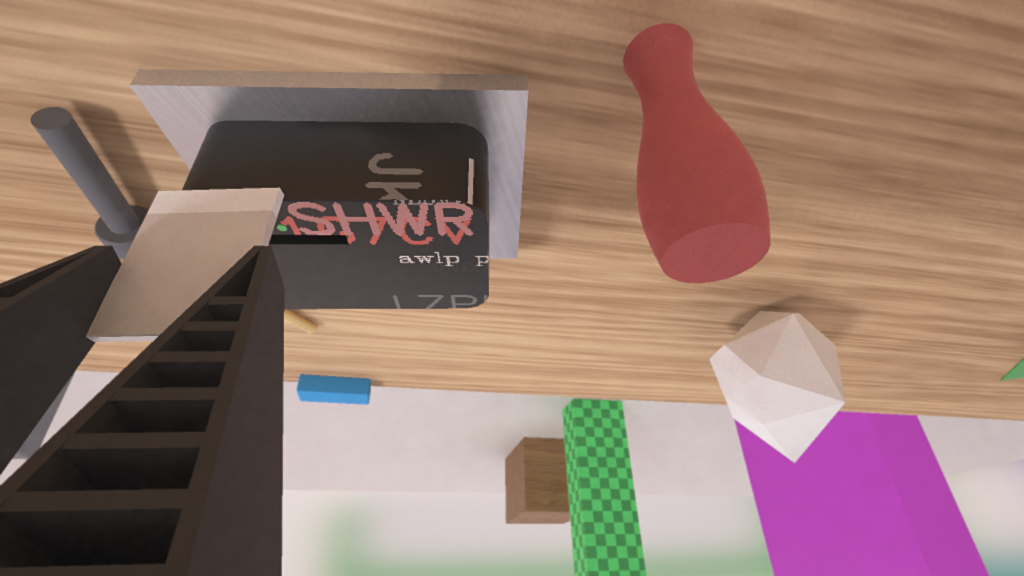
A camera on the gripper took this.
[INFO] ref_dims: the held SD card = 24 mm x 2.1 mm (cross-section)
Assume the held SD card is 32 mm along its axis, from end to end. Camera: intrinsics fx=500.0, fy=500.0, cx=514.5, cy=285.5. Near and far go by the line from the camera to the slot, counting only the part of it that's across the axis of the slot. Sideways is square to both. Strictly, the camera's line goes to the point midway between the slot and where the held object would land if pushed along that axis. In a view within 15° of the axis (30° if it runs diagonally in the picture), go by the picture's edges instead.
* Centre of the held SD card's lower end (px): (222, 192)
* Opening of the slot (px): (289, 239)
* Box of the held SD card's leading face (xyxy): [158, 186, 284, 197]
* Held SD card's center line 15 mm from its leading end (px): (196, 253)
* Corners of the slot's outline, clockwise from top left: (228, 234), (345, 234), (349, 244), (235, 244)
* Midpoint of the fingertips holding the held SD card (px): (193, 267)
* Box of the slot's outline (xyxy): [228, 234, 349, 244]
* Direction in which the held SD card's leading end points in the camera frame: [-0.01, -0.84, 0.54]
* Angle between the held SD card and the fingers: 21°
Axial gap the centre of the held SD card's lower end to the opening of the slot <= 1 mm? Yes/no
Yes
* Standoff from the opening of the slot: 0.3 mm
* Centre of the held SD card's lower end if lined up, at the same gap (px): (289, 240)
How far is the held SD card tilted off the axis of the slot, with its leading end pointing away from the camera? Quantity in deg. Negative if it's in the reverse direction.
0
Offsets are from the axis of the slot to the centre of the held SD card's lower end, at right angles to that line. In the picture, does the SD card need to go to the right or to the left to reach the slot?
It needs to go to the right.
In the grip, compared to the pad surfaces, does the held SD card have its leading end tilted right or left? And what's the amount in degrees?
1° right
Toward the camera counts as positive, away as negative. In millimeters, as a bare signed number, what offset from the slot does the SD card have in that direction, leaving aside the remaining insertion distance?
9.7
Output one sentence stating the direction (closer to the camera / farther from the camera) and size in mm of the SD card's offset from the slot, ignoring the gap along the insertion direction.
The SD card is 9.7 mm closer to the camera.
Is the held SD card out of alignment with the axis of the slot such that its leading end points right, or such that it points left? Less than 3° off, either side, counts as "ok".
ok
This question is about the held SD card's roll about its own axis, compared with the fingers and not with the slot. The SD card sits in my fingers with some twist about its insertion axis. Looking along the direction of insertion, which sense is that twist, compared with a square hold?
Counterclockwise
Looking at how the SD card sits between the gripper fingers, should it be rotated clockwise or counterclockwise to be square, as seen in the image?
Clockwise
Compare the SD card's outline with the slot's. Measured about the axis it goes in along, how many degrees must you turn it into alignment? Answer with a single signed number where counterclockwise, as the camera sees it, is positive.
-4 degrees
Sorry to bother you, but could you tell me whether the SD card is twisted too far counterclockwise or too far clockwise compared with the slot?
Counterclockwise
